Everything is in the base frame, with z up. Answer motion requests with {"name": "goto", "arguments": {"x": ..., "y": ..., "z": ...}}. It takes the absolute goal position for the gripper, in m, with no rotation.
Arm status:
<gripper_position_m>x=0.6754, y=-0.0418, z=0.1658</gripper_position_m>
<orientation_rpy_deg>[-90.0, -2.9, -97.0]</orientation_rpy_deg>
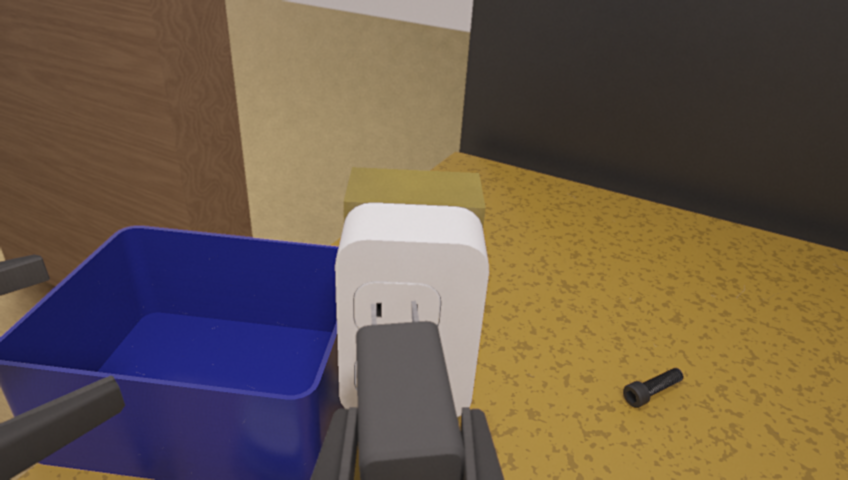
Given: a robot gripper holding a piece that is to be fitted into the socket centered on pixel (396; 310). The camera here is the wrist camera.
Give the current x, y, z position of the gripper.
x=0.6754, y=-0.0418, z=0.1658
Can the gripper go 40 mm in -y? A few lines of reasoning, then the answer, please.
Now at x=0.6754, y=-0.0418, z=0.1658
Move by x=0.0000, y=-0.0400, z=0.0000
x: 0.6754 + 0.0000 = 0.6754
y: -0.0418 - 0.0400 = -0.0818
z: 0.1658 + 0.0000 = 0.1658
Final answer: {"name": "goto", "arguments": {"x": 0.6754, "y": -0.0818, "z": 0.1658}}
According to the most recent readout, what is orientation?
[-90.0, -2.9, -97.0]
